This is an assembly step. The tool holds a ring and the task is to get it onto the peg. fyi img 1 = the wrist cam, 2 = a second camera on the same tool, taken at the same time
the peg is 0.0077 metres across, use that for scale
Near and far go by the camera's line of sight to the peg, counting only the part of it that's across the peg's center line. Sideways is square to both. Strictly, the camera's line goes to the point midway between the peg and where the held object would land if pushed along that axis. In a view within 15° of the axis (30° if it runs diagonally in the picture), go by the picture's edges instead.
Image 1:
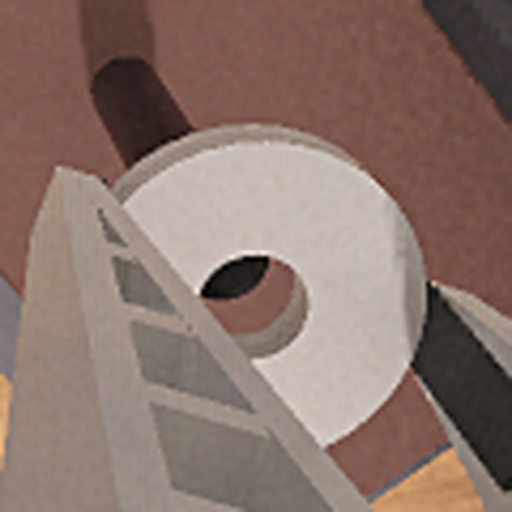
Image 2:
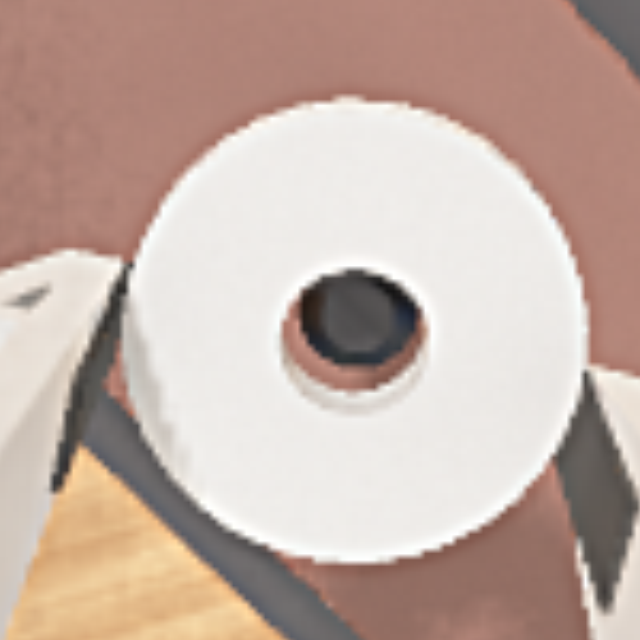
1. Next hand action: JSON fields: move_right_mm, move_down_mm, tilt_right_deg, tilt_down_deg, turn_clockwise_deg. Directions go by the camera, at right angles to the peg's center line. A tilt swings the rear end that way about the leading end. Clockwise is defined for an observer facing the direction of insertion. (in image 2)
{"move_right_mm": 0.3, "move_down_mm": 0.5, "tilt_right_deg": 0, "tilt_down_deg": 0, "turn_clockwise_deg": 0}
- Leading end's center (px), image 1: x=239, y=284
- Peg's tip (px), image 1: x=228, y=264
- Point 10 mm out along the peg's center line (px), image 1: x=254, y=308
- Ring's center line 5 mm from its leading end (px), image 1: x=252, y=307
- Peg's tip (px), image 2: x=358, y=317
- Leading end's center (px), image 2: x=354, y=322
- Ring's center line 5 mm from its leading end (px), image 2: x=354, y=342
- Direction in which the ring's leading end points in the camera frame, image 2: [0.00, -0.18, 0.98]
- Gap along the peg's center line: 3.4 mm
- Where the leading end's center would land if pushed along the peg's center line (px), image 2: x=353, y=309
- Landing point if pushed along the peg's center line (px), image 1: x=230, y=270
